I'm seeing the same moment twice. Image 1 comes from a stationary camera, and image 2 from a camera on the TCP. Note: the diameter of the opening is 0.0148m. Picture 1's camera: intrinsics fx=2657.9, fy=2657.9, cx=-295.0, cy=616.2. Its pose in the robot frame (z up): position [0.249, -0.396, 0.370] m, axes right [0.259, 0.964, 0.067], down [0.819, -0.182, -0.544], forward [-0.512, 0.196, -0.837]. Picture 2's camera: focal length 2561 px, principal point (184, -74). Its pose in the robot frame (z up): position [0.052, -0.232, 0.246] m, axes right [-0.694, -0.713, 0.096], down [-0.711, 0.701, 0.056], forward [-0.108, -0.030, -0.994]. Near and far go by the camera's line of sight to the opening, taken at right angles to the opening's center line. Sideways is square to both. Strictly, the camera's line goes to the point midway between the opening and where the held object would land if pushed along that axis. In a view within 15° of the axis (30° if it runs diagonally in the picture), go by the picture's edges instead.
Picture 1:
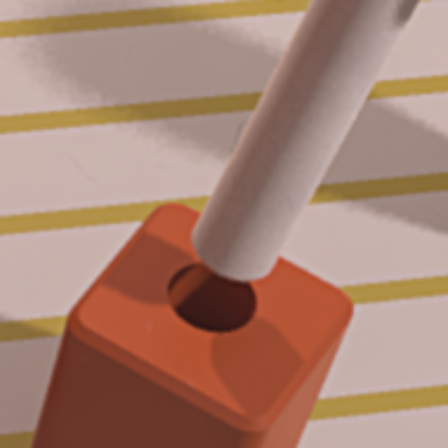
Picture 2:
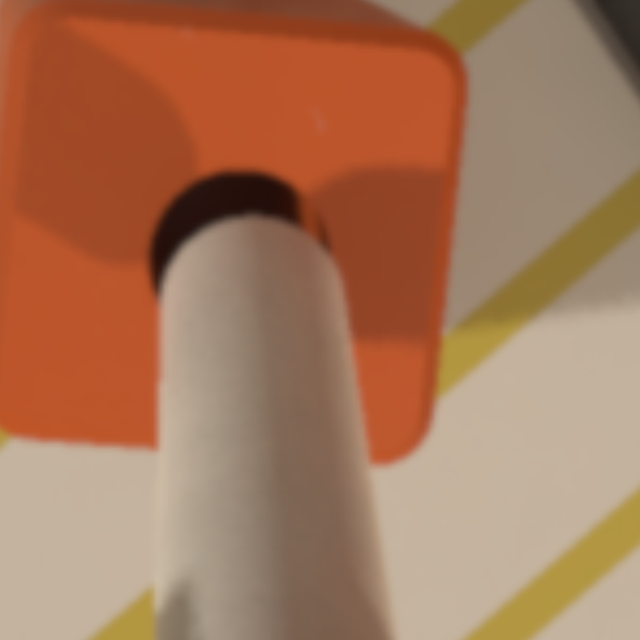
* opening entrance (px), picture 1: (212, 297)
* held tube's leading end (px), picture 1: (230, 253)
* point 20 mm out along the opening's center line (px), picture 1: (241, 214)
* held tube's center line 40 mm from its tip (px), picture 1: (334, 57)
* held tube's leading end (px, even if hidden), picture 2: (252, 298)
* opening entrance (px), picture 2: (239, 259)
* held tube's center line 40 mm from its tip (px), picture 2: (268, 549)
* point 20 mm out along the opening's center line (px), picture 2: (272, 311)
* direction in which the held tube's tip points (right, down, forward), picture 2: [0.00, -0.24, 0.97]
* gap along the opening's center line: 9.8 mm
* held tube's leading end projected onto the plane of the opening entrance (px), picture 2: (237, 273)
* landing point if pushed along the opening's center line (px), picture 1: (216, 293)
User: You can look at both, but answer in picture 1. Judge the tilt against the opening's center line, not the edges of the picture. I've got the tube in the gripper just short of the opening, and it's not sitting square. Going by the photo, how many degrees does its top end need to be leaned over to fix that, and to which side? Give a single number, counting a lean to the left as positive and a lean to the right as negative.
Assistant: 7°
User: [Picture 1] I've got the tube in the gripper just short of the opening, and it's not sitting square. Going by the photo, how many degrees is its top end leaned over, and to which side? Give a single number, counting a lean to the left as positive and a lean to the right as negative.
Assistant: -7°
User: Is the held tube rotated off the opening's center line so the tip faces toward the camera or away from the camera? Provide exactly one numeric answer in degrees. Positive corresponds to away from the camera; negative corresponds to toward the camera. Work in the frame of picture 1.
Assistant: -10
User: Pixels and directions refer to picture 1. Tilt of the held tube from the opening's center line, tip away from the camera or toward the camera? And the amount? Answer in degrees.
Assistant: toward, 10°
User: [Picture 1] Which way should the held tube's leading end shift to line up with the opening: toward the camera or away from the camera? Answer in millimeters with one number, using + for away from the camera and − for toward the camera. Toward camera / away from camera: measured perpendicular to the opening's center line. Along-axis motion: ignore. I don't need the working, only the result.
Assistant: -1.1
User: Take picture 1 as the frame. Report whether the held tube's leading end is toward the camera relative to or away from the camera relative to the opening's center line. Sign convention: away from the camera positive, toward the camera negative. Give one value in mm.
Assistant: +1.1
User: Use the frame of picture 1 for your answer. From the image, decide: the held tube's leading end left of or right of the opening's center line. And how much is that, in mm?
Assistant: right, 0.4 mm
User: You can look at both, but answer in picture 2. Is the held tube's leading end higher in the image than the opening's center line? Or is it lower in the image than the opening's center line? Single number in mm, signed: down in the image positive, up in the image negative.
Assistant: +1.1
